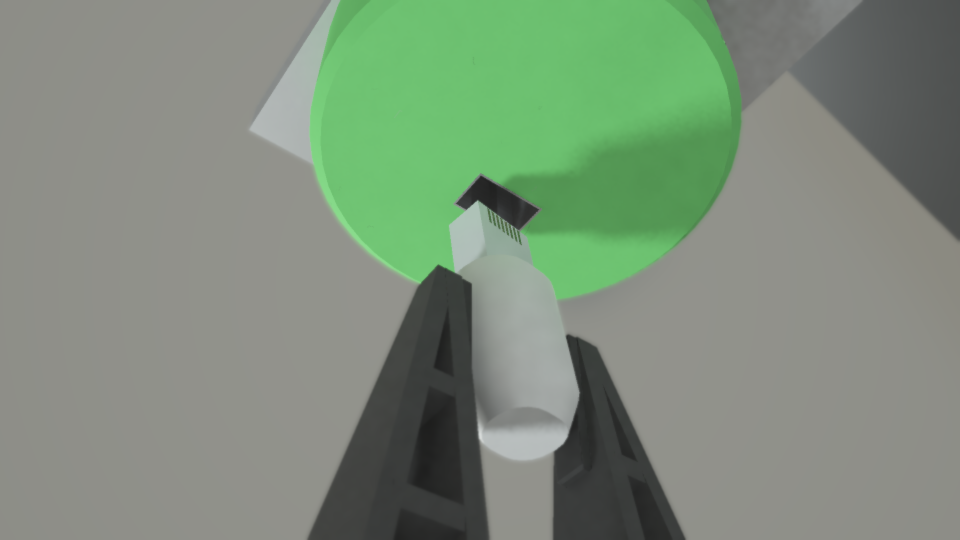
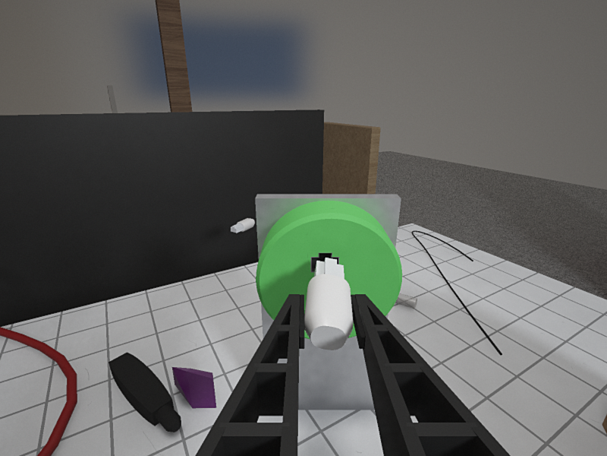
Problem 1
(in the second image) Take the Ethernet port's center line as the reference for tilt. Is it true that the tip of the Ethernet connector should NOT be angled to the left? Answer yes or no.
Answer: no
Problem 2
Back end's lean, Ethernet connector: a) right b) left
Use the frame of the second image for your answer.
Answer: b
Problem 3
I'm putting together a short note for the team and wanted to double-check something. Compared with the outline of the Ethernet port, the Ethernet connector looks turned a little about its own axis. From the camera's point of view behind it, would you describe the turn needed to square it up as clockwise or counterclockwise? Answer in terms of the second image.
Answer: Counterclockwise
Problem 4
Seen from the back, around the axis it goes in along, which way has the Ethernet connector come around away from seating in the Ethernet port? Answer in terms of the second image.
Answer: Clockwise
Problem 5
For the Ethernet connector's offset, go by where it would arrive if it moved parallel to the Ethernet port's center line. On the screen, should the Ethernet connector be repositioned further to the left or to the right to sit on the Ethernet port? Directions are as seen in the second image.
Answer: It should be repositioned further to the left.
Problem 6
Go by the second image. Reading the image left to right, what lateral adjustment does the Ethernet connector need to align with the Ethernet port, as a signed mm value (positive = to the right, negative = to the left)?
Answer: -1.4 mm
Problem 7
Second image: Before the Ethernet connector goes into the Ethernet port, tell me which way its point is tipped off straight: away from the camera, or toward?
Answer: Toward
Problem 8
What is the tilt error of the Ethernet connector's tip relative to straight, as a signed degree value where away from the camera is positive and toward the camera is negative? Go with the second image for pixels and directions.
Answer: -3.1°
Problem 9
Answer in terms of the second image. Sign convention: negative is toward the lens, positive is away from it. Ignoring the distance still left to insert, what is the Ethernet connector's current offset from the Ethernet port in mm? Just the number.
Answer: -0.9
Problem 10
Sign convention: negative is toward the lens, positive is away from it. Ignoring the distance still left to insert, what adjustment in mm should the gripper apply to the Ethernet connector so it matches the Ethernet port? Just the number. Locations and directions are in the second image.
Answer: 0.9
